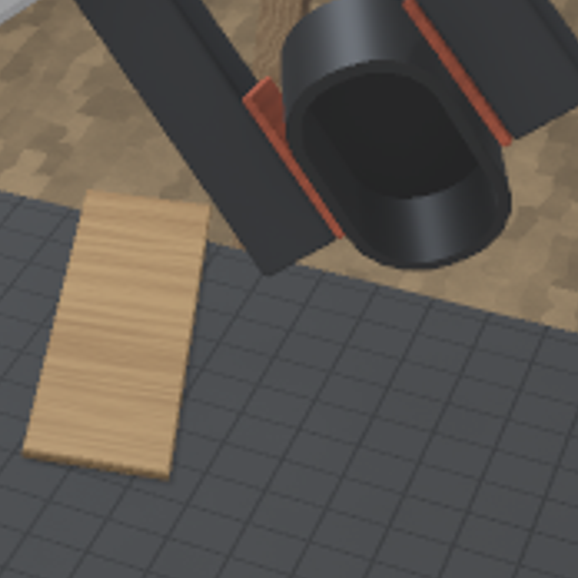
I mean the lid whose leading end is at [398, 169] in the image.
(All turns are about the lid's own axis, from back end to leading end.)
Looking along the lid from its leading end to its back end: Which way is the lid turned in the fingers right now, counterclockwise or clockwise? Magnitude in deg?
8° clockwise
